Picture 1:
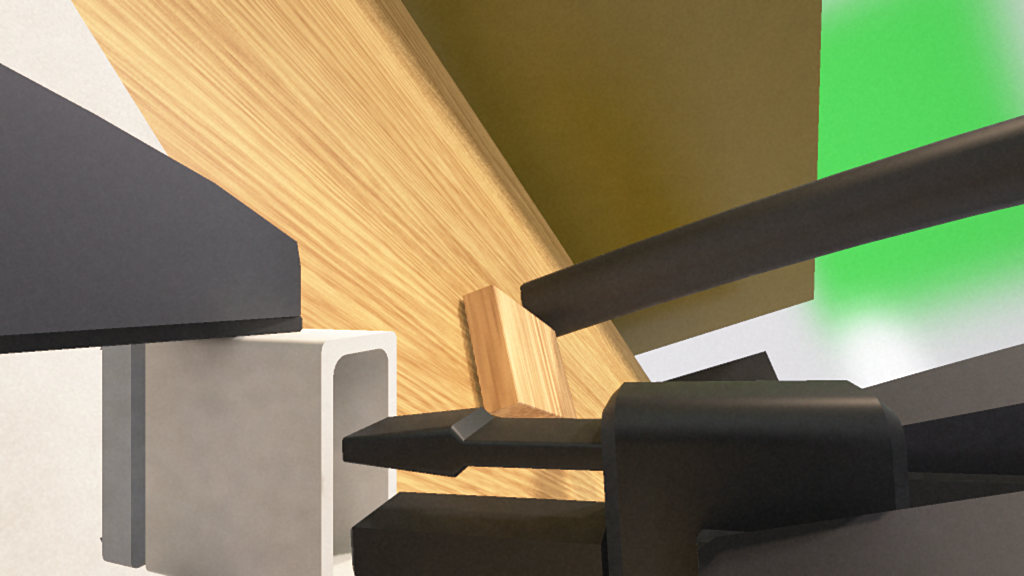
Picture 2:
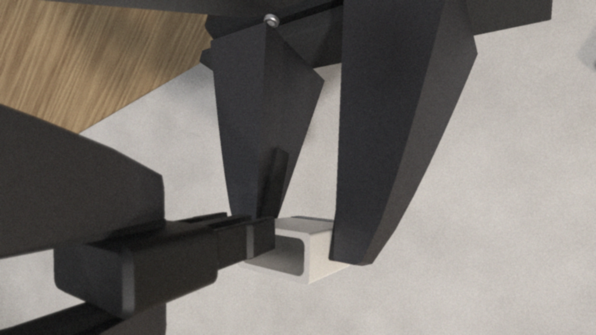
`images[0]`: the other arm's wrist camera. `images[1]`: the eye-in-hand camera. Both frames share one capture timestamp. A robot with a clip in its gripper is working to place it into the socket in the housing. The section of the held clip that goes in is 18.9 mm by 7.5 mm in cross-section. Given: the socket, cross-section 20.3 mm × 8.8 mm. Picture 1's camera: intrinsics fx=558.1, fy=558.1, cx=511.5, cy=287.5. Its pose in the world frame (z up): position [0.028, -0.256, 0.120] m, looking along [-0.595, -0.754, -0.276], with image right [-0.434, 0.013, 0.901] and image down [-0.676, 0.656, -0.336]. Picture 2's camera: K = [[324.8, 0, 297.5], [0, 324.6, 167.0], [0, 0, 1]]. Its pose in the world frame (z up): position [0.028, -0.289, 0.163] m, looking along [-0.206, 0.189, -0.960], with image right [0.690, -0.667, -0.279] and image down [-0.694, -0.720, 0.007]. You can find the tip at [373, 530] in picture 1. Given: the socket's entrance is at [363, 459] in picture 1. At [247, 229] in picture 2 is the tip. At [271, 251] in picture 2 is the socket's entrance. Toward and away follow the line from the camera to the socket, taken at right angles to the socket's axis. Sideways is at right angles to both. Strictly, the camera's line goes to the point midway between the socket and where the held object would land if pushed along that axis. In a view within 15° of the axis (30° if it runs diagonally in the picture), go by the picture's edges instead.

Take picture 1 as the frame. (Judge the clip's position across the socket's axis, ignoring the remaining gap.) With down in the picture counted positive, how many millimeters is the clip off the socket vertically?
5.6 mm
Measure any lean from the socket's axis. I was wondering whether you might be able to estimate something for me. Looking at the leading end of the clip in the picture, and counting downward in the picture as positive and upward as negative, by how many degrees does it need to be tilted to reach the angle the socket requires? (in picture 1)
-4°
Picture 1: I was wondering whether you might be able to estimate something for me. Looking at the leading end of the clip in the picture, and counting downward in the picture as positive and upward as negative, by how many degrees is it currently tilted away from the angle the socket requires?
+4°
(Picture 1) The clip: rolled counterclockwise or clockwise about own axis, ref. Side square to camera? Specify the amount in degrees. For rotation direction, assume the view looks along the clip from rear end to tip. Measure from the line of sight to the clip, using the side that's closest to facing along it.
25° counterclockwise
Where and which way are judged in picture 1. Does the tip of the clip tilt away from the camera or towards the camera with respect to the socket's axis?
Towards
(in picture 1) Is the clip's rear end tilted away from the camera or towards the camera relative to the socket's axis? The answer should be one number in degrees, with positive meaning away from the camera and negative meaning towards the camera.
2
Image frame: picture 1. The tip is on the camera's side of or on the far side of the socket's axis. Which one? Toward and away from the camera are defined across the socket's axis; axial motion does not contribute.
Camera's side
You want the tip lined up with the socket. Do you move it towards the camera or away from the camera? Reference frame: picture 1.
Away
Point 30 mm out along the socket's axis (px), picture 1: [700, 500]
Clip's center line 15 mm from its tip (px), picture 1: [553, 543]
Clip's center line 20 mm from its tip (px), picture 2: [177, 247]
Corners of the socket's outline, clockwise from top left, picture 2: [242, 229], [304, 239], [303, 277], [241, 262]
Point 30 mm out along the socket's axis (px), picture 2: [159, 280]
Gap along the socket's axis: 4.9 mm
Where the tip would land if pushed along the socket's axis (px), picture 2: [260, 227]
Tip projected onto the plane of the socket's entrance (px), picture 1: [323, 522]
